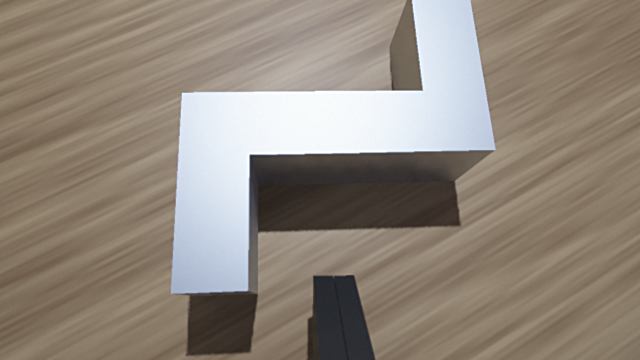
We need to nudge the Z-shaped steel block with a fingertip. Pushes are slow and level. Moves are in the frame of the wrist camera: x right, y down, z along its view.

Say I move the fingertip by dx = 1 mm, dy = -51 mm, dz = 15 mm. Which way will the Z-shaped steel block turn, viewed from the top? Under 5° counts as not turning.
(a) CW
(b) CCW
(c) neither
c

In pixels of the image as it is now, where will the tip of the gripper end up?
[335, 114]

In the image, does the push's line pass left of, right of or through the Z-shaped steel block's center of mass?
Through it

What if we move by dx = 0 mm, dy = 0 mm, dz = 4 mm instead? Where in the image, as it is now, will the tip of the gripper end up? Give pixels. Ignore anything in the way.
[331, 298]

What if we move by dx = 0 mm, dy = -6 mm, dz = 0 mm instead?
[332, 281]

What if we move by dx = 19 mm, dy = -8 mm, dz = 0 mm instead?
[403, 273]

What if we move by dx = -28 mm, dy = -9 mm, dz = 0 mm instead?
[224, 266]
